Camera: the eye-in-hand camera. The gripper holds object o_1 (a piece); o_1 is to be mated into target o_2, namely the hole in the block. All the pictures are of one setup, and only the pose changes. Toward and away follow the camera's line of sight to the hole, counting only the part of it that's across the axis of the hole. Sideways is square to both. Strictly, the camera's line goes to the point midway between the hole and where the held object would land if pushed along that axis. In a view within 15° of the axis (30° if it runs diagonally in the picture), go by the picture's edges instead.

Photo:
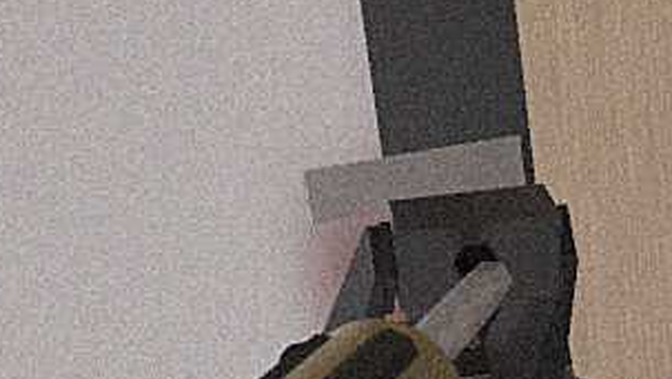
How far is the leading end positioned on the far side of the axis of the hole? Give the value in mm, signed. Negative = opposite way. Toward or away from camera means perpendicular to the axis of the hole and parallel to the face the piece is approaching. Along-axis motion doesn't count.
-1.1

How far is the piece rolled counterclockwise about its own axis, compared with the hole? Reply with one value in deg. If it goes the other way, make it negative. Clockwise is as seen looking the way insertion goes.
0.0

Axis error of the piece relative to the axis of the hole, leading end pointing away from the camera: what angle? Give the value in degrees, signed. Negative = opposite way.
22.1

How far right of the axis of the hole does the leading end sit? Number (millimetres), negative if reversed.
1.7

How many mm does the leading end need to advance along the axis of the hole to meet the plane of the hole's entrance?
11.0 mm

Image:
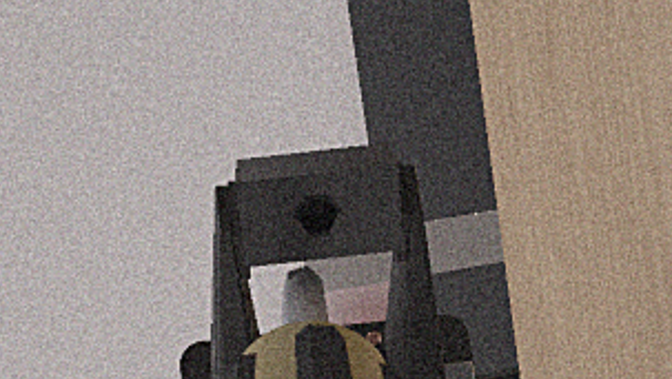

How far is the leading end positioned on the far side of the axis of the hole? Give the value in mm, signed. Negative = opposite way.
11.0

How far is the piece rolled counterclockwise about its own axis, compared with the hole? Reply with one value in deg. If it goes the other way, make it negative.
11.7

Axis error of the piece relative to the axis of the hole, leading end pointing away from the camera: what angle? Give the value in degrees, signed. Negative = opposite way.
10.4

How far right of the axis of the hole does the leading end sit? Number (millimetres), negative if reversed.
-5.4

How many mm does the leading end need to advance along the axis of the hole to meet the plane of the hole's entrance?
9.6 mm

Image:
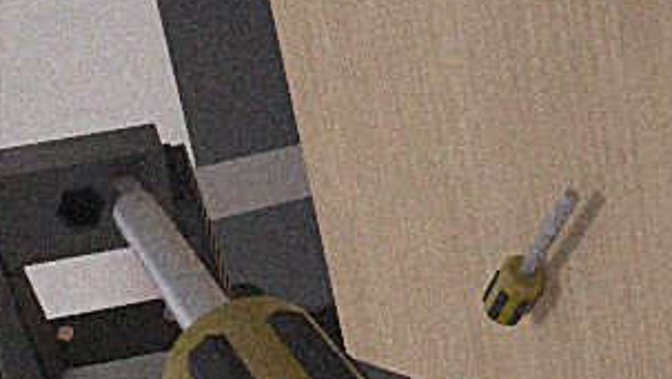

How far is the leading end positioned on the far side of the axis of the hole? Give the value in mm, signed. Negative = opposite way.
-2.2

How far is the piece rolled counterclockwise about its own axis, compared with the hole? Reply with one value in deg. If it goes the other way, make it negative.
-2.3

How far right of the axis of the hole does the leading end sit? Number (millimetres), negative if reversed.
8.5

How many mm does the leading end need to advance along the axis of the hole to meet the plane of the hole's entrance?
0.7 mm

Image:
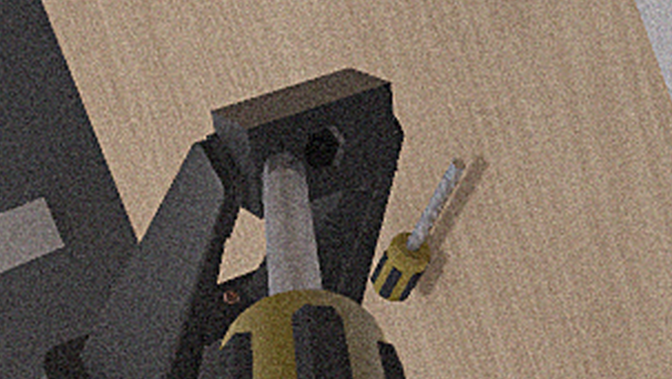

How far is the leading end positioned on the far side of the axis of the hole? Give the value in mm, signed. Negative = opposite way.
-8.2

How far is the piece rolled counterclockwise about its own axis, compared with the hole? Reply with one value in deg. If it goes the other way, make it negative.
9.0

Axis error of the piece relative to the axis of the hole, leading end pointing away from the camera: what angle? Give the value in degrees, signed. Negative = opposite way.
21.5

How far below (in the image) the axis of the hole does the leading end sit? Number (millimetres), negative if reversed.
7.3

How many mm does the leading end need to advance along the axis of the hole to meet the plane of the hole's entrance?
1.9 mm

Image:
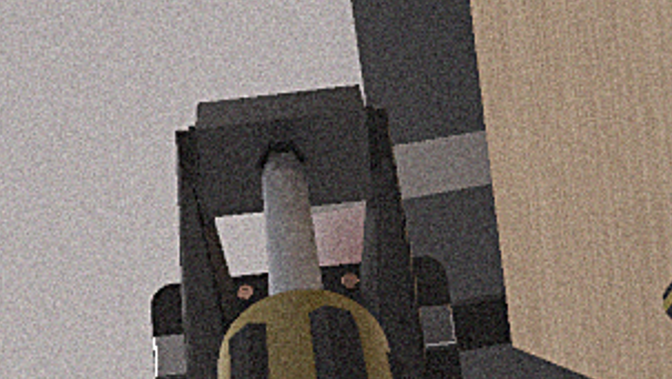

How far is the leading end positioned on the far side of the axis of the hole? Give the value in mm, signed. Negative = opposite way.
0.0

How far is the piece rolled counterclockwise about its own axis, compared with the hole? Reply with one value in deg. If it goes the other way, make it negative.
0.0

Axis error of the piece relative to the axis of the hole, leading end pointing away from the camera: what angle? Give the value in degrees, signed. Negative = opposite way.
0.0

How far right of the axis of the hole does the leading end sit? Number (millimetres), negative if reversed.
0.0

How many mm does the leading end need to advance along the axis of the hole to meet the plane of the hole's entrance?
2.9 mm

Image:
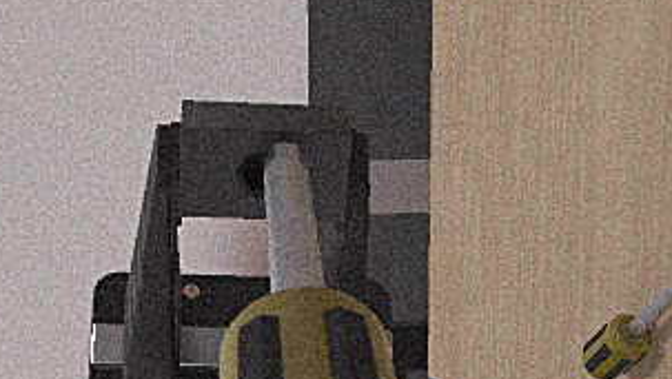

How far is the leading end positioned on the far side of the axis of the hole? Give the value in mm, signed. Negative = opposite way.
-3.4

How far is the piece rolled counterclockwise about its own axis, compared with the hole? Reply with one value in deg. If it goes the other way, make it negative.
0.8

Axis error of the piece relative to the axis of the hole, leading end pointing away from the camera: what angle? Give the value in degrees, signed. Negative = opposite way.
-1.0

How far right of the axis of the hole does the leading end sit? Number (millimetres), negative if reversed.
5.0

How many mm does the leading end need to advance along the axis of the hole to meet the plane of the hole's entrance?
1.9 mm

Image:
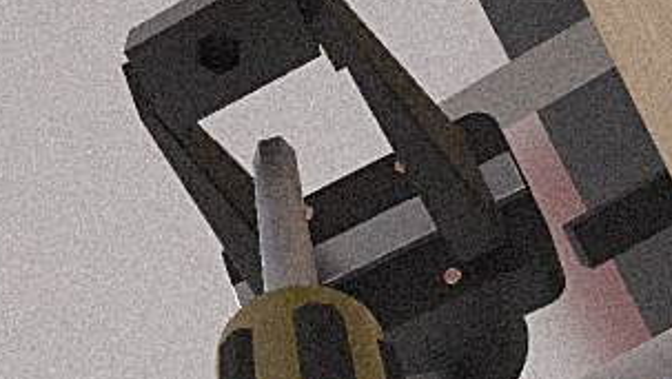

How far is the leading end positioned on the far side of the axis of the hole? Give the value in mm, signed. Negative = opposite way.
17.3

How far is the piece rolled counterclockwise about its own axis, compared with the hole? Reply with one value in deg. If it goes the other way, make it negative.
-13.4

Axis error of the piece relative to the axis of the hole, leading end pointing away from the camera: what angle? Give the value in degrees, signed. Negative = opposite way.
-2.0

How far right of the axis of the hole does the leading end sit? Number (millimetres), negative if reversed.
10.0

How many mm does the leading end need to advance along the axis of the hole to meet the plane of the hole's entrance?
10.6 mm

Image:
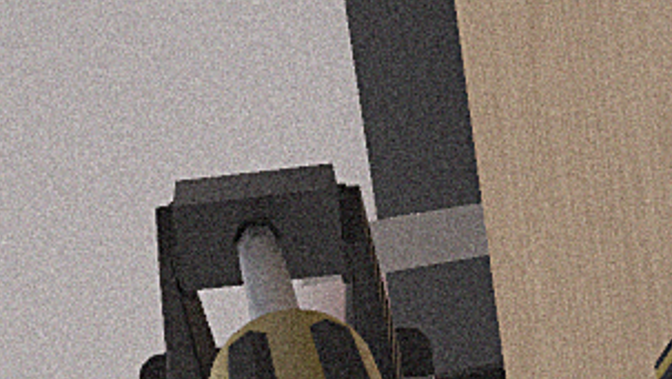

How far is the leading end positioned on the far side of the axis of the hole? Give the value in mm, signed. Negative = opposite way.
-0.1

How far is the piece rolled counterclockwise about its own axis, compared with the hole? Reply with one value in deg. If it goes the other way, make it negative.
-6.4

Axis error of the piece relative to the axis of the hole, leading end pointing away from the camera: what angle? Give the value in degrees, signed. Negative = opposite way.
5.4

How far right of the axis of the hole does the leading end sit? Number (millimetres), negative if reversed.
0.0

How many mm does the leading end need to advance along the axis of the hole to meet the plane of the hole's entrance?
2.1 mm
